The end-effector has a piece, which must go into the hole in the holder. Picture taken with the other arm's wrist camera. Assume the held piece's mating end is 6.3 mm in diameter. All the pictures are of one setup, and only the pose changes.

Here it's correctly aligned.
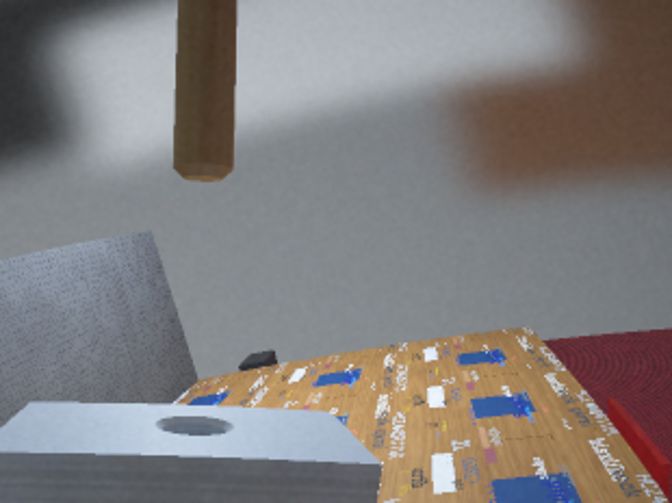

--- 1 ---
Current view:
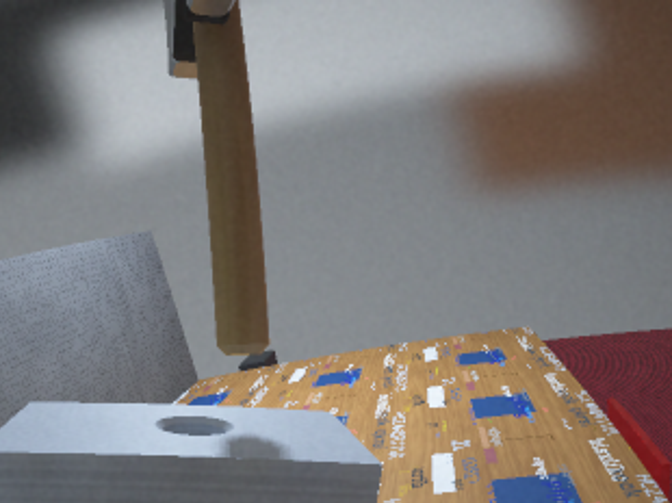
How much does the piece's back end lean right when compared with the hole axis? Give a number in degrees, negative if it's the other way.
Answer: -5.7
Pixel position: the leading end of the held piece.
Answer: (243, 354)
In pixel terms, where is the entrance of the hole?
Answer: (194, 425)

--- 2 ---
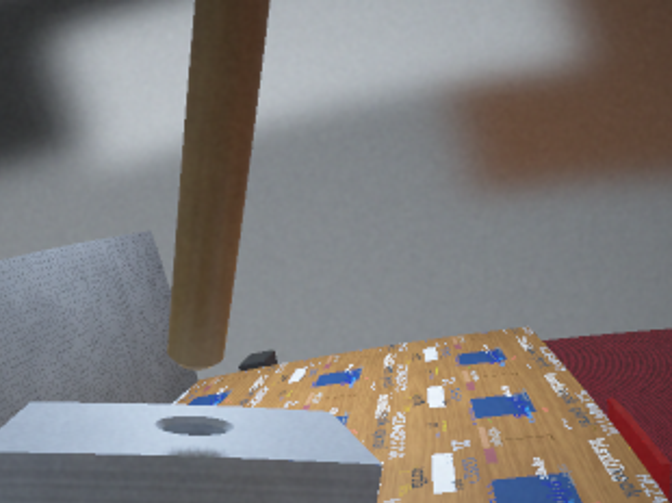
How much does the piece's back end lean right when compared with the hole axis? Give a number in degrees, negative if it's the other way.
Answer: 3.4
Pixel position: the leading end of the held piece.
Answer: (194, 360)
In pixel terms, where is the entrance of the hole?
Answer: (194, 425)

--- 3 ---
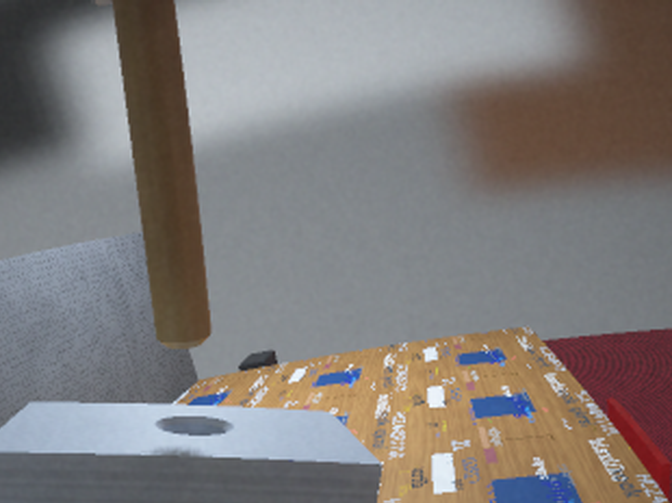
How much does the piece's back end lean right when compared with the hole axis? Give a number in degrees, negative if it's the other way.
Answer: -7.5
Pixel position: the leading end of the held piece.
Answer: (184, 343)
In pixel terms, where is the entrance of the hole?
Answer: (194, 425)

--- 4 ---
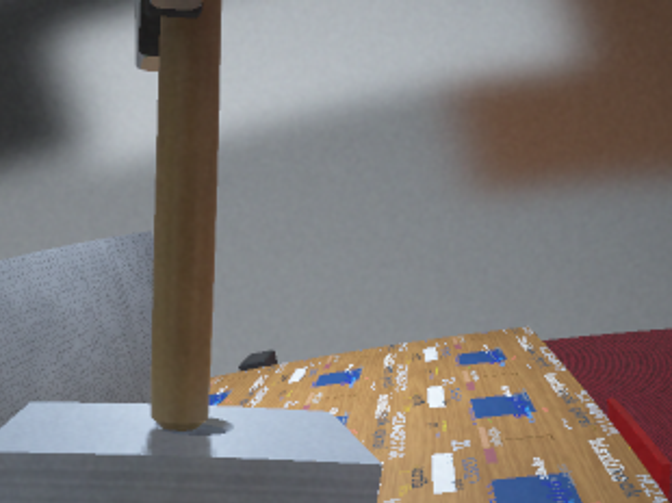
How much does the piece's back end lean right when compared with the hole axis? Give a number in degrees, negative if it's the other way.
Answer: 0.0
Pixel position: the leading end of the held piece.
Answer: (179, 426)
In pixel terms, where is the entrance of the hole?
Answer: (194, 425)
